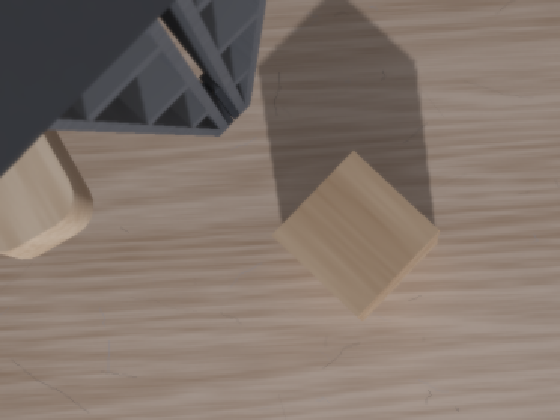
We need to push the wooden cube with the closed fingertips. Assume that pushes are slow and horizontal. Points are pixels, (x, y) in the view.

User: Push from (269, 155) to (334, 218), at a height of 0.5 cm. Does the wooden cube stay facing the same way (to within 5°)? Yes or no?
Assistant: Yes
